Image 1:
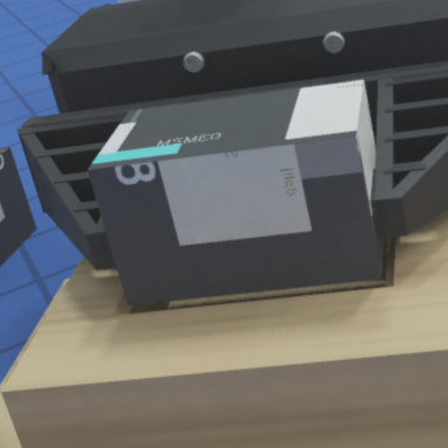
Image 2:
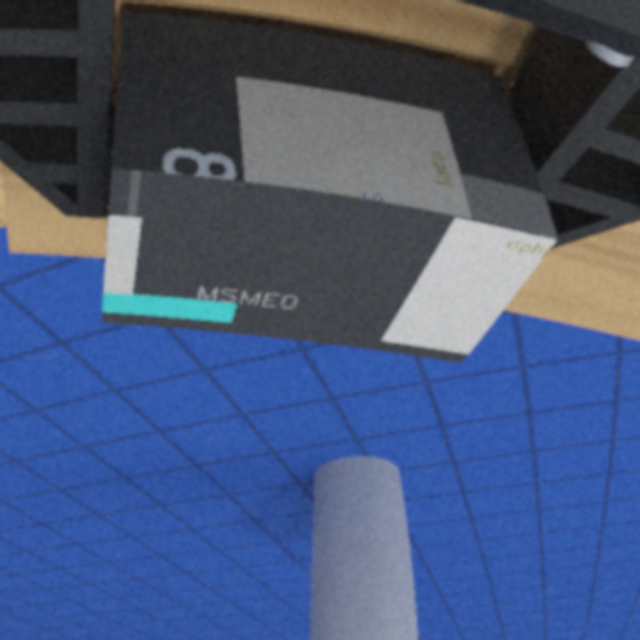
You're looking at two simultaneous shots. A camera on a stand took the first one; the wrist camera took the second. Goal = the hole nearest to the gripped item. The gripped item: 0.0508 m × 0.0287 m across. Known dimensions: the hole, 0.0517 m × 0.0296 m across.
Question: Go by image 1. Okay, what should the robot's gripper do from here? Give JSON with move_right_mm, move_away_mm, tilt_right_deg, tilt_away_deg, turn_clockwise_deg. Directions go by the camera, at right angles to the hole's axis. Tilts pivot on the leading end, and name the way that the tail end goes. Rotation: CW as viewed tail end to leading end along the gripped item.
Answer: {"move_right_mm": -0.1, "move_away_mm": -0.3, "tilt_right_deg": 0, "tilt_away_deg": 0, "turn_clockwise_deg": 0}

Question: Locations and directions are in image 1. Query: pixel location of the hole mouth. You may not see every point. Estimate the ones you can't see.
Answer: (262, 255)

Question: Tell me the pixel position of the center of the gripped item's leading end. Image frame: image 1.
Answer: (262, 254)

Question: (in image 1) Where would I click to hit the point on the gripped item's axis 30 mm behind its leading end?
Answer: (232, 123)

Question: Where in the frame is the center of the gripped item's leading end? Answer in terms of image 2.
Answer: (298, 113)

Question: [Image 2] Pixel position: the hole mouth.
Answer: (297, 114)

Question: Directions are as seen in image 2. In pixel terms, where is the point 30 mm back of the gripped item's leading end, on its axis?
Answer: (318, 275)

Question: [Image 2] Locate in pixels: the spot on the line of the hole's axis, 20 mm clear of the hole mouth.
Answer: (311, 214)

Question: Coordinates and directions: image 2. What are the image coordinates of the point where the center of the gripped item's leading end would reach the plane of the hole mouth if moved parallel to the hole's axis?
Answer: (298, 112)

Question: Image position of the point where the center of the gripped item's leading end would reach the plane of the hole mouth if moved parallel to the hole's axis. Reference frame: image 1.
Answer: (263, 255)

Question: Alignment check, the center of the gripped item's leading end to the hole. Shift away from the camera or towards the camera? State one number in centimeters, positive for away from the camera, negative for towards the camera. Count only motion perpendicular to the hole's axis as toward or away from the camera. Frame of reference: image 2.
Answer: 0.0
